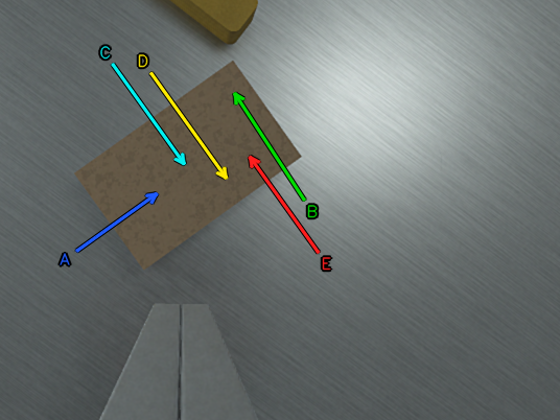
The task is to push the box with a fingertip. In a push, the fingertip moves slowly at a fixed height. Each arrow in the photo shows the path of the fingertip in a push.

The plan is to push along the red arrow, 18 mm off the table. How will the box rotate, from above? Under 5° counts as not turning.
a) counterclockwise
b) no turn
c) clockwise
a

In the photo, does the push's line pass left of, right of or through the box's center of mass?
Right of it

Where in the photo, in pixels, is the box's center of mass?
(188, 167)

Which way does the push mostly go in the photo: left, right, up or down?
up

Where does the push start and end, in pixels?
From (317, 252) to (250, 157)
